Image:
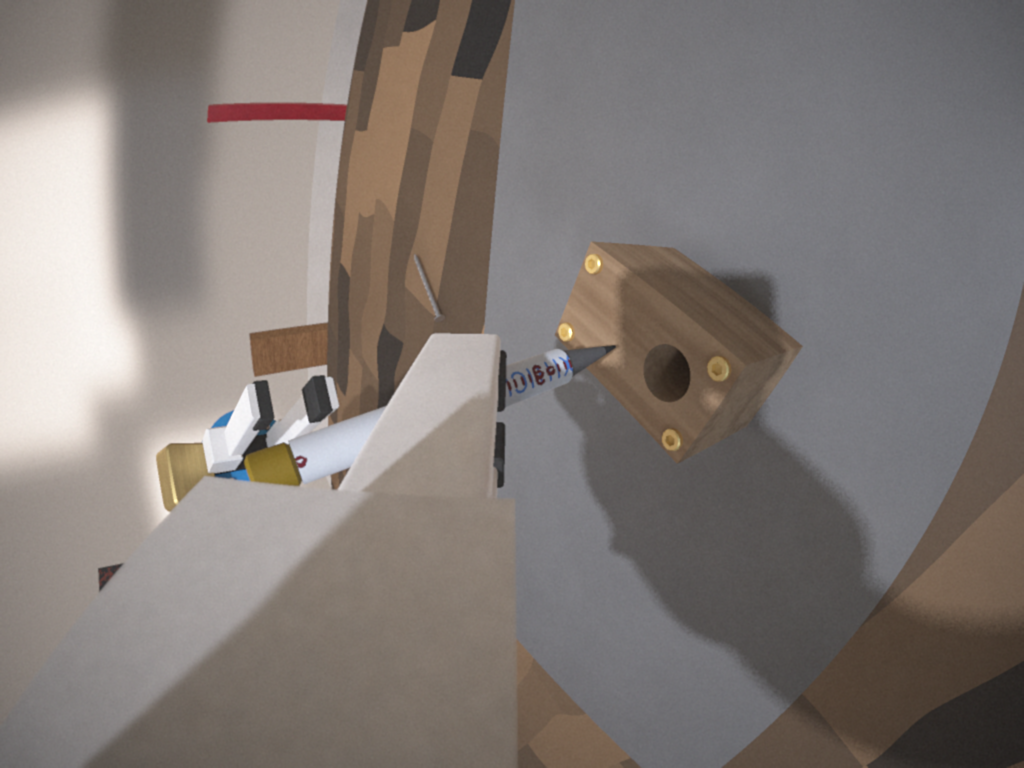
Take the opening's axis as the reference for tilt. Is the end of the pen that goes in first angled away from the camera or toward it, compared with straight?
toward
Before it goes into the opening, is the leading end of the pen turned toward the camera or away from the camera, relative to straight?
toward
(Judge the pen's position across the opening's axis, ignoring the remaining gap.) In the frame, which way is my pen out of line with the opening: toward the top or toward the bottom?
top
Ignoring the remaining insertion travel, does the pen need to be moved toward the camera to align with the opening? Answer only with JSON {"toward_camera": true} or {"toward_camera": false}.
{"toward_camera": true}
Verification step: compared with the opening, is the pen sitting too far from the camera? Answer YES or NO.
YES
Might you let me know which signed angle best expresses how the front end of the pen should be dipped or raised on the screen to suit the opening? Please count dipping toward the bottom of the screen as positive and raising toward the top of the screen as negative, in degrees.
+7.2°
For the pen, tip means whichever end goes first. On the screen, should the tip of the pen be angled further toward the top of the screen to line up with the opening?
No
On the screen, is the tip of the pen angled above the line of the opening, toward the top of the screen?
Yes
